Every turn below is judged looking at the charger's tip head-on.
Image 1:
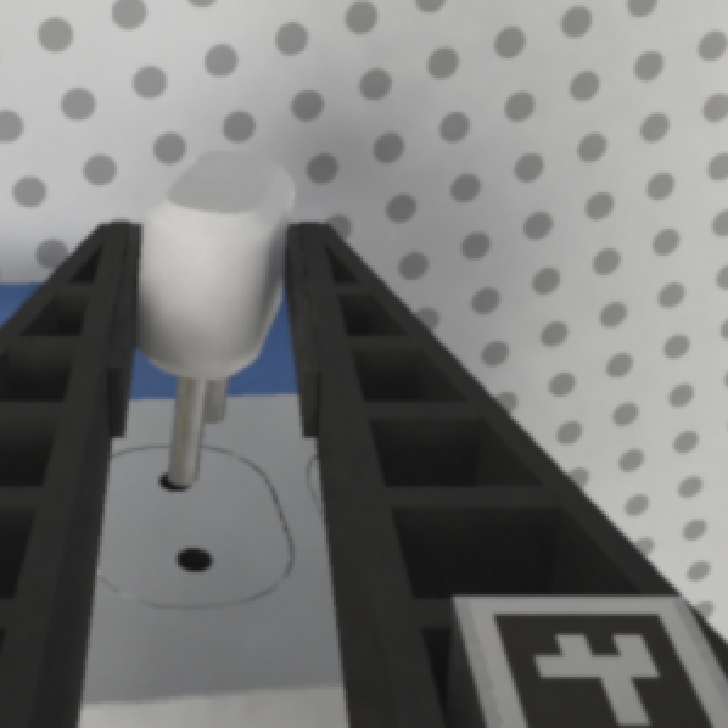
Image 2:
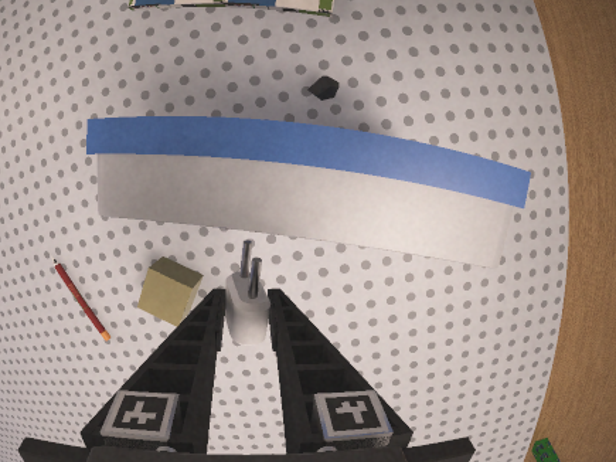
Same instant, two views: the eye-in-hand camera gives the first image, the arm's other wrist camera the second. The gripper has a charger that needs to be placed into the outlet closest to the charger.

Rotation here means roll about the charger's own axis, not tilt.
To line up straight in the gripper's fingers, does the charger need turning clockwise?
yes
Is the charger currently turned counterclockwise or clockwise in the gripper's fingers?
counterclockwise
